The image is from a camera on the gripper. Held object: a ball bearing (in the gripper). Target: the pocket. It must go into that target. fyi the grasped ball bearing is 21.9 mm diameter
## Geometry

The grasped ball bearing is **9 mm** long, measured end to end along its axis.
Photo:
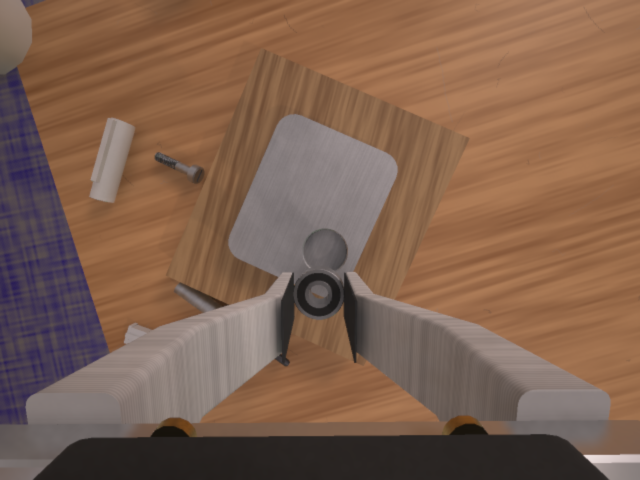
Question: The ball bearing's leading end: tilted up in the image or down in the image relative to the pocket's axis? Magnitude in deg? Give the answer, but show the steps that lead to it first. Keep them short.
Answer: Leading end at (320, 289)
10 mm back along its center line: (318, 294)
If it were straight, that would be at (319, 294)
The difference has a component of 0.1 px down in the image
At about 2.37 px/mm, that's 0.1 / 2.37 = 0.0 mm
Its back end leans asin(0.0 / 10) = 0° that way
=> 0°
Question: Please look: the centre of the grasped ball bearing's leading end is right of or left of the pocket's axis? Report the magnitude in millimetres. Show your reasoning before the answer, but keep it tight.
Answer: Leading end at (320, 289), pocket at (324, 251)
Gap along the axis ≈ 14.9 mm
Pushed straight in, it lands at (321, 283)
Its miss has a component of 3.7 px left
Scale that way ≈ 1.94 px/mm
Offset = 3.7 / 1.94 = 1.9 mm
=> 1.9 mm left
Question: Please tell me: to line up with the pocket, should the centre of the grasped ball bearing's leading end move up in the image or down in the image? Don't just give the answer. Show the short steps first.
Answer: Leading end at (320, 289), pocket at (324, 251)
Gap along the axis ≈ 14.9 mm
Pushed straight in, it lands at (321, 283)
Its miss has a component of 31.7 px down in the image
Scale that way ≈ 1.94 px/mm
Offset = 31.7 / 1.94 = 16.3 mm
=> Up
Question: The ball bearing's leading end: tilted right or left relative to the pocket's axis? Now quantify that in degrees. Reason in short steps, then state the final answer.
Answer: Leading end at (320, 289)
10 mm back along its center line: (318, 294)
If it were straight, that would be at (319, 294)
The difference has a component of 0.9 px left
At about 2.38 px/mm, that's 0.9 / 2.38 = 0.4 mm
Its back end leans asin(0.4 / 10) = 2° that way, so its leading end points right
=> 2° right
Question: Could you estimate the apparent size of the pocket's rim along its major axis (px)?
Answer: 44
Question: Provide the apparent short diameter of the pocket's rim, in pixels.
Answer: 43
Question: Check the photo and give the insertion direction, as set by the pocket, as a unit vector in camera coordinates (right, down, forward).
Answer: [0.04, -0.03, 1.00]
